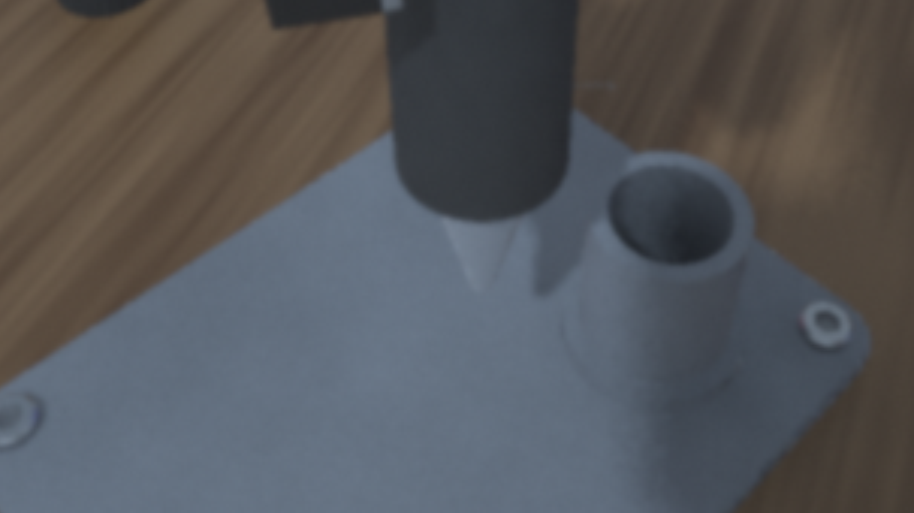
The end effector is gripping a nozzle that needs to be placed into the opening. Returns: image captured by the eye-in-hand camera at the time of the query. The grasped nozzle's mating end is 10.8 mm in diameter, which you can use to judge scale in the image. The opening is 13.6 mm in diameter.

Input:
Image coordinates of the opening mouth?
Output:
(670, 213)
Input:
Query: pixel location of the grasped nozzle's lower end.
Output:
(482, 284)
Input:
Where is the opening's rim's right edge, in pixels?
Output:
(734, 219)
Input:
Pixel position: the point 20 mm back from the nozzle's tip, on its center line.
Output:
(481, 143)
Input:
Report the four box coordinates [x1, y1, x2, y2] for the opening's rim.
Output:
[607, 165, 734, 265]
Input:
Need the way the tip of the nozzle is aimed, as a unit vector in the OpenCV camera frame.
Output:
[0.00, 0.78, 0.62]
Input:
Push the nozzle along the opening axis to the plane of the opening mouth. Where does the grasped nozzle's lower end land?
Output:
(482, 296)
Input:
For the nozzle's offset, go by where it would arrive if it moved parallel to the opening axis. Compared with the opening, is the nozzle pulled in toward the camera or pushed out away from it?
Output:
Pulled in
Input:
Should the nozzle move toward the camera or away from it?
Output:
away
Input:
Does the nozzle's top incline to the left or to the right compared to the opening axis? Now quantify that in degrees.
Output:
0°
